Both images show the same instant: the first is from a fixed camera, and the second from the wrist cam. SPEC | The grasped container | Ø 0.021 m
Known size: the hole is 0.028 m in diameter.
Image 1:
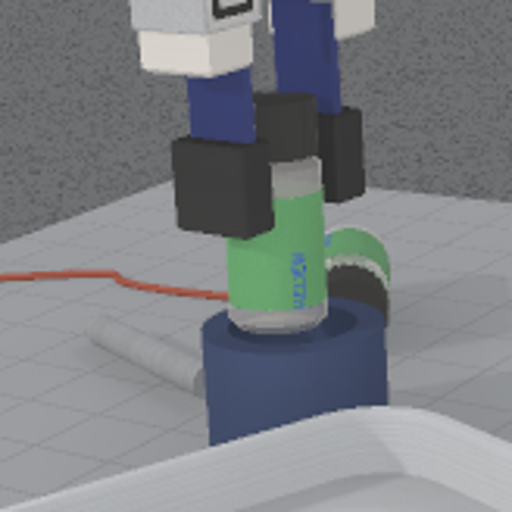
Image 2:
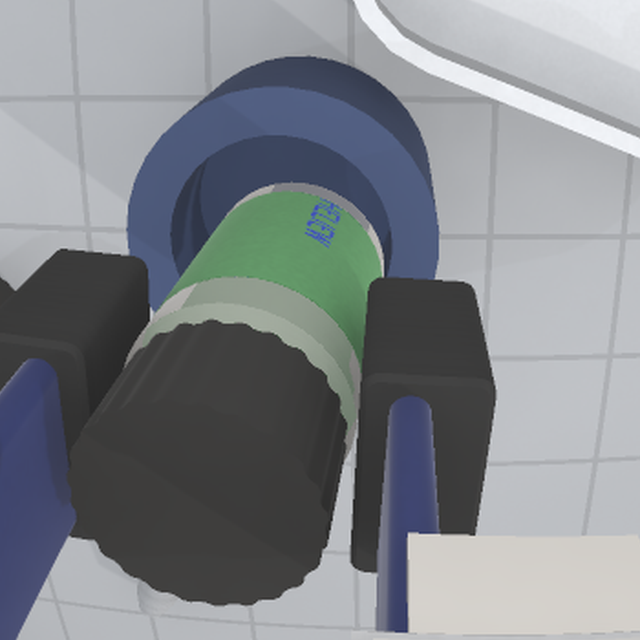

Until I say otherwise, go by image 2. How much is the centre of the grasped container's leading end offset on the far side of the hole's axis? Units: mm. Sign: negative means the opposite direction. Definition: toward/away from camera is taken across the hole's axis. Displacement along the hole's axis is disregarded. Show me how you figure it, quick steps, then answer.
Image 2: leading end at [300, 258], hole at [279, 244]
Image 1: leading end at [279, 323], hole at [292, 324]
Let g be the gap along the axis, d the offset away from image 2's camera, and s the offset to the right in image 2
s ≈ 3.0 mm
In image 2 it looks 0.6 mm out along the axis: 0.38 g + 0.93 d - 0.04 s = 0.6
In image 1 it looks 0.2 mm out along the axis: 0.95 g + 0.25 d - 0.17 s = 0.2
Solving: g = 0.6 mm, d = 0.5 mm
Answer: 0.5
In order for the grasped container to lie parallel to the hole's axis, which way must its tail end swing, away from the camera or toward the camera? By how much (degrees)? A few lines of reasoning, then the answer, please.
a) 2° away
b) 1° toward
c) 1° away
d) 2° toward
If it were straight, the grasped container would be seen about 23° from end-on
It's seen about 25° from end-on
Its tail end leans 25 - 23 = 2° away from the camera, so its leading end points toward the camera
Answer: d
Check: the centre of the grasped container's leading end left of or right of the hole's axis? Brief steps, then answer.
Leading end at [300, 258], hole at [279, 244]
Gap along the axis ≈ 0.7 mm
Pushed straight in, it lands at [301, 256]
Its miss has a component of 24.4 px right
Scale that way ≈ 8.06 px/mm
Offset = 24.4 / 8.06 = 3.0 mm
Answer: right
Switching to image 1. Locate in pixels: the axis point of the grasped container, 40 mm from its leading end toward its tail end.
[270, 139]
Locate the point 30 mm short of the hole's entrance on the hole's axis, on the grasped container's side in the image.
[283, 189]
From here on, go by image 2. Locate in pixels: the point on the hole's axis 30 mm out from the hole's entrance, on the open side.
[236, 360]
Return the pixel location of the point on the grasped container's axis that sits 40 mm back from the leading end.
[220, 446]
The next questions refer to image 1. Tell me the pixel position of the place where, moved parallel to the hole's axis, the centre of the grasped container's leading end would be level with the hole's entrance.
[279, 326]
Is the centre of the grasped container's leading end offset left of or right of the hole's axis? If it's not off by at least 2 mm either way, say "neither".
left
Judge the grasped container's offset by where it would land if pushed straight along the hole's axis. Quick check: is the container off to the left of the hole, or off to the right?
It's off to the left.
